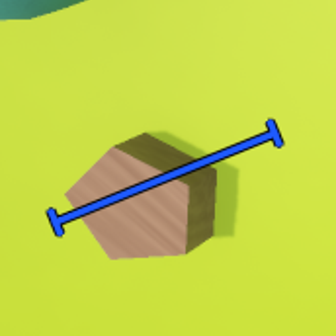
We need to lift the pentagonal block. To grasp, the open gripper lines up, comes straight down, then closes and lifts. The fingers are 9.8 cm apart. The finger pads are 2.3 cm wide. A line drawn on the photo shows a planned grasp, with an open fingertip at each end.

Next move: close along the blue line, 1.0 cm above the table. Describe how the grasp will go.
It's held firmly, and lifts cleanly.
